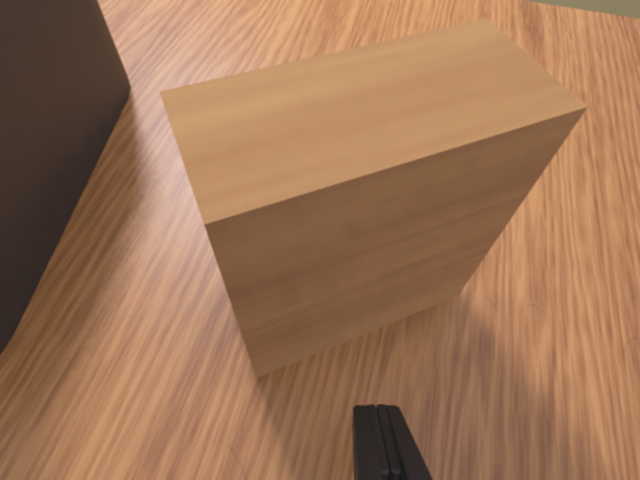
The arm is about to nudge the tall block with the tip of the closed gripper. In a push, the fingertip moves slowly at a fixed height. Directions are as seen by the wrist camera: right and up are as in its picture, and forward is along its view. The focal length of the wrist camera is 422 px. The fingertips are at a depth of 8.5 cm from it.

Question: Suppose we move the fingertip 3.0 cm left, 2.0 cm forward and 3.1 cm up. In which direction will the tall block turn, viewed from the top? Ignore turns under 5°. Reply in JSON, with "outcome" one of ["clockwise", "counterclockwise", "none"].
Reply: {"outcome": "clockwise"}

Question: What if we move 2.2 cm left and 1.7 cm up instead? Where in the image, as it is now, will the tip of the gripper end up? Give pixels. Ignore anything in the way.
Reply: (264, 326)

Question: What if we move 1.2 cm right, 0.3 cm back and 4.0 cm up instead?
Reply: (437, 214)
